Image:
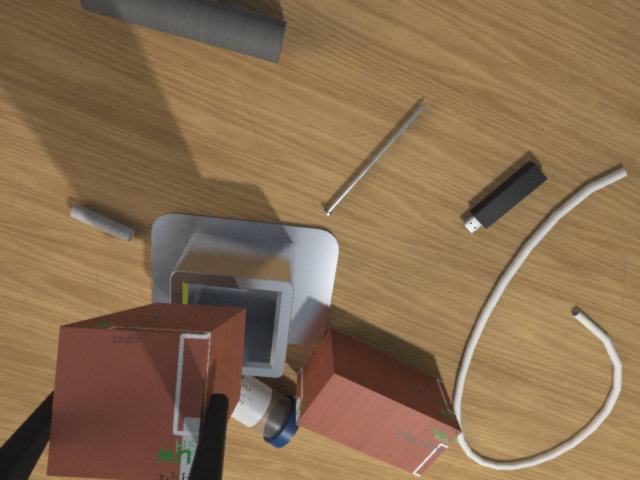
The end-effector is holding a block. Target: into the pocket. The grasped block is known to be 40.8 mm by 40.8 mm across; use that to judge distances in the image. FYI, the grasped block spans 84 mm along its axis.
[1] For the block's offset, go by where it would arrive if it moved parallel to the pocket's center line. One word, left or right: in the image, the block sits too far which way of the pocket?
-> left
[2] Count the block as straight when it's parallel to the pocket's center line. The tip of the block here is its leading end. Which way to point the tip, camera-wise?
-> Toward the camera.
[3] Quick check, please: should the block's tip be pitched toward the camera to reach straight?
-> Yes
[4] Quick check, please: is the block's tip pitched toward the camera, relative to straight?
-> No
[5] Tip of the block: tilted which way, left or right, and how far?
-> 8° to the right
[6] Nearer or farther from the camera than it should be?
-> farther
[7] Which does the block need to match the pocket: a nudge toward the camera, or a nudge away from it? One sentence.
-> It needs a nudge toward the camera.
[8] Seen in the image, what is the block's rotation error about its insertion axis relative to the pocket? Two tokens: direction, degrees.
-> anticlockwise 3
